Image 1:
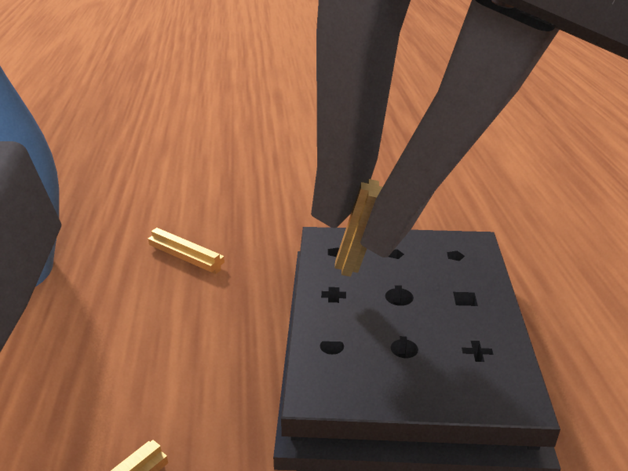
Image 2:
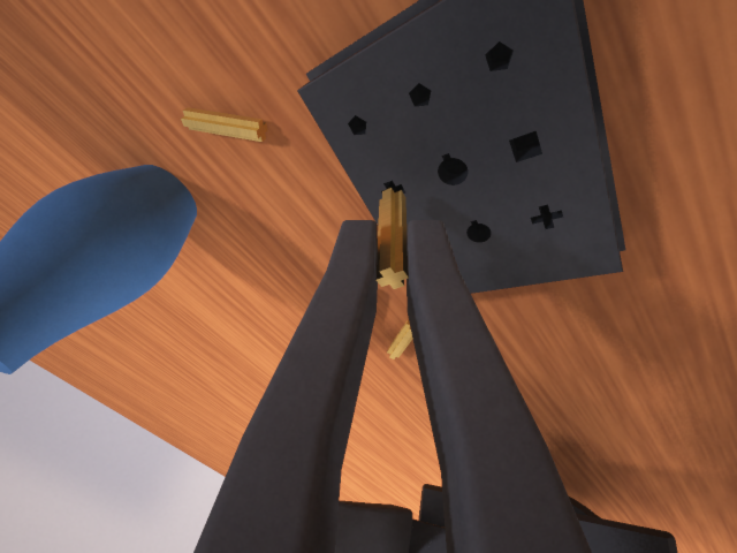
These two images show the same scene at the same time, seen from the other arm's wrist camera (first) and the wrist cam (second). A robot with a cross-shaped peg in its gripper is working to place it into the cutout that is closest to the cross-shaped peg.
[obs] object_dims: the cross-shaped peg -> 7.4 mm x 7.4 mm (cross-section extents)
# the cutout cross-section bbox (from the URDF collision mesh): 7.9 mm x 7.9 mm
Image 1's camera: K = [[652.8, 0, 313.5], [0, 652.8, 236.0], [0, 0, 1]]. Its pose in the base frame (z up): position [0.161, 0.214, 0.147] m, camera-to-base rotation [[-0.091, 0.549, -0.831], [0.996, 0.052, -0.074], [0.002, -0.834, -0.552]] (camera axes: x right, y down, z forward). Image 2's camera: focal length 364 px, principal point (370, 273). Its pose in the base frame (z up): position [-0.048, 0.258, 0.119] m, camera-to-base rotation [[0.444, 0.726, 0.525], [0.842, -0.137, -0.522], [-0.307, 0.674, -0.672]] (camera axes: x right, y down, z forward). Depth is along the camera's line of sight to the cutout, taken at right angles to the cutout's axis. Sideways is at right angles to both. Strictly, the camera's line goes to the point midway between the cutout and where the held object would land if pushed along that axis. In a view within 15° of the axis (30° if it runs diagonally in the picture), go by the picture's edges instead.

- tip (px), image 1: (346, 267)
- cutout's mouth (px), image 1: (333, 294)
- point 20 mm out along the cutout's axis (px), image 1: (335, 242)
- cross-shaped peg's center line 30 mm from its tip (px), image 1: (371, 194)
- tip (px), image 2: (392, 198)
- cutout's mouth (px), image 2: (393, 192)
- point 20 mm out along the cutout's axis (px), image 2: (375, 228)
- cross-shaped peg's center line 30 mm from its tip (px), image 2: (392, 271)
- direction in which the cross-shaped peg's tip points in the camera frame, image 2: [0.04, -0.74, 0.68]
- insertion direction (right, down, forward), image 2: [0.31, -0.67, 0.67]
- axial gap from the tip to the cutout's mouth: 9 mm
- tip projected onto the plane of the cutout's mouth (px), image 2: (400, 183)
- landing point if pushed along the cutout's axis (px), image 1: (345, 290)
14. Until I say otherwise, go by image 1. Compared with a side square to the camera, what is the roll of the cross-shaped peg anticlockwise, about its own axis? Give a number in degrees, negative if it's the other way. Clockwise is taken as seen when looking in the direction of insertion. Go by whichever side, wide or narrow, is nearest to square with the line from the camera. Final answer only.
+11
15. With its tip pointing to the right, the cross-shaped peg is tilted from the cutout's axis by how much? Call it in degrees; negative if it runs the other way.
-12
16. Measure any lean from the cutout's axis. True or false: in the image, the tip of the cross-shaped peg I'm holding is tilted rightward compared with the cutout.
False
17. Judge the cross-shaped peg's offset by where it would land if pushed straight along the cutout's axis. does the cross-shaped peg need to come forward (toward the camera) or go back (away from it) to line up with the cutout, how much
forward, 2 mm
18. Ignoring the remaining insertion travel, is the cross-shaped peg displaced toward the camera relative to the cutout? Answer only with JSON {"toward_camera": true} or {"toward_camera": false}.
{"toward_camera": false}
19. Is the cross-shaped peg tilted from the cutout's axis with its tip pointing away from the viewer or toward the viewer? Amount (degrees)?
away, 10 degrees
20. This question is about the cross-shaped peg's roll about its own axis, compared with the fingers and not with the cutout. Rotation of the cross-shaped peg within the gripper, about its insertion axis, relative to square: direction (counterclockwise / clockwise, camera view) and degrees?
counterclockwise, 28°
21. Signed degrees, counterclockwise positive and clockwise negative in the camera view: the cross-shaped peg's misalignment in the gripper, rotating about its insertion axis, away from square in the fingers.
28°
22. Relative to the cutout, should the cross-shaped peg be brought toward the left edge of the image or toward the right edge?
It should be brought toward the left edge.
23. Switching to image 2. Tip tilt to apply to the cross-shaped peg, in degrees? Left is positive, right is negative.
-15°
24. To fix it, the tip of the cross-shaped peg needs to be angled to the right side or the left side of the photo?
It needs to be angled to the right side.
